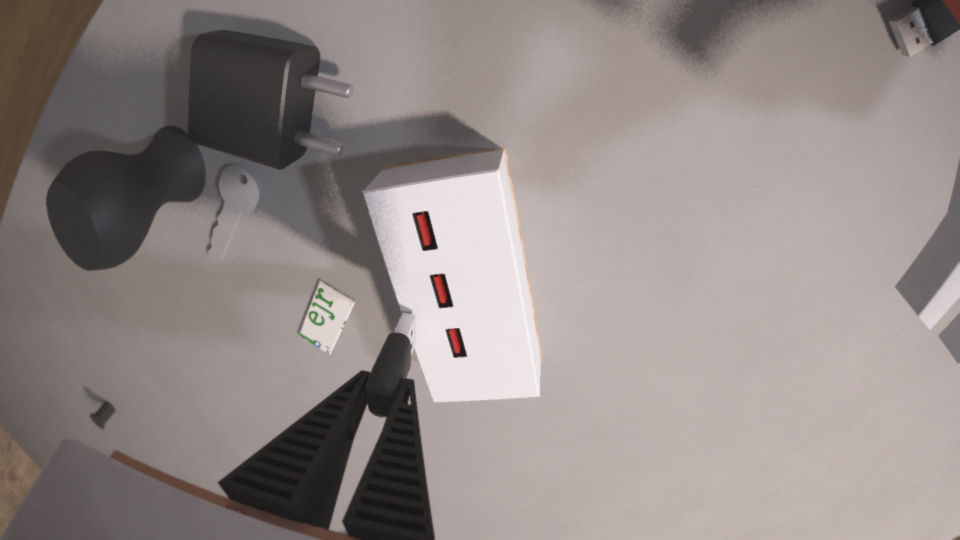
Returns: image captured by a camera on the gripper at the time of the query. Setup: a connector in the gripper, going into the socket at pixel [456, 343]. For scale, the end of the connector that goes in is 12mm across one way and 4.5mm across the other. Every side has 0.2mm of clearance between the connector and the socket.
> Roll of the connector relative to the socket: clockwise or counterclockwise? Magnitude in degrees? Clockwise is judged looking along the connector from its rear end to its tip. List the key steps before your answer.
Across its tip, its midline runs from [402, 327] to [416, 329]
Matched to the socket, that would run from [403, 328] to [415, 327]
So it's rolled about 16° clockwise
So: 16° clockwise
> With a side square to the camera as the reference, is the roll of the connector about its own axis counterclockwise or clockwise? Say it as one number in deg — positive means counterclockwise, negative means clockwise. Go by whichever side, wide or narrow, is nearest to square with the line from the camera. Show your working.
Across its tip, its midline runs from [402, 327] to [416, 329]
Square to the camera, that would run from [403, 325] to [415, 331]
So it's rolled about 19° counterclockwise
So: 19
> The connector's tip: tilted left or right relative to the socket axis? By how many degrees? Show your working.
Tip at [409, 328]
30 mm back along its center line: [382, 390]
If it were straight, that would be at [384, 392]
The difference has a component of 2.0 px left
At about 3.59 px/mm, that's 2.0 / 3.59 = 0.6 mm
Its rear end leans asin(0.6 / 30) = 1° that way, so its tip points right
So: 1° right
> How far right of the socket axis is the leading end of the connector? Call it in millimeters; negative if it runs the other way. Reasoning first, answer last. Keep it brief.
Tip at [409, 328], socket at [456, 343]
Gap along the axis ≈ 1.3 mm
Pushed straight in, it lands at [410, 325]
Its miss has a component of 49.3 px left
Scale that way ≈ 3.04 px/mm
Offset = 49.3 / 3.04 = 16.2 mm
So: -16.2
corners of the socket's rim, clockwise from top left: [444, 328], [459, 327], [467, 357], [453, 358]
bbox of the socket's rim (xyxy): [444, 327, 467, 358]
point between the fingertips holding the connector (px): [388, 379]
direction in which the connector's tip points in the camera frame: [0.13, -0.49, 0.86]
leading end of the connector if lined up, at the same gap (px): [455, 345]
